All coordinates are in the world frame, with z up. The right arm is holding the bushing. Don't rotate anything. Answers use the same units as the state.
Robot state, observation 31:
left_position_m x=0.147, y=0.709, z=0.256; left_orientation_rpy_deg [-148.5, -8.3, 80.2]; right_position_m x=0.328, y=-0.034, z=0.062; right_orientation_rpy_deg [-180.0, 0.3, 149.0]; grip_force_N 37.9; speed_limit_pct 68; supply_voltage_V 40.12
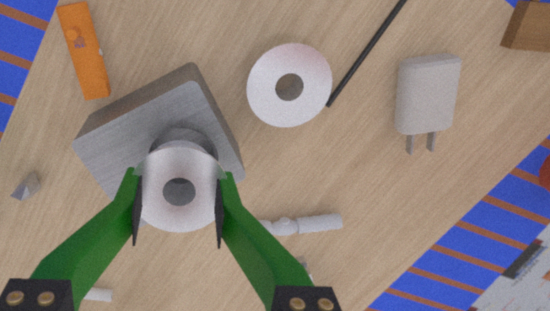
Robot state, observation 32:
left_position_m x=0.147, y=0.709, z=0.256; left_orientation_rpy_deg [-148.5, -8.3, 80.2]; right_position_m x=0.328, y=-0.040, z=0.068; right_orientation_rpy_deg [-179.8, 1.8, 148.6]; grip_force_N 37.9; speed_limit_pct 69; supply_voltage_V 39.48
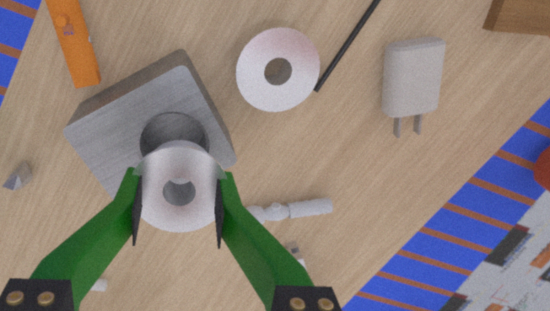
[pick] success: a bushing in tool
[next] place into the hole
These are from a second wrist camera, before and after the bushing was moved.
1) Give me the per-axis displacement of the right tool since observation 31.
x=0.000, y=-0.006, z=0.006

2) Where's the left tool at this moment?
x=0.147, y=0.709, z=0.256

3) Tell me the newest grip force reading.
37.9 N

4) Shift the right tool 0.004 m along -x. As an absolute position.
x=0.324, y=-0.040, z=0.068
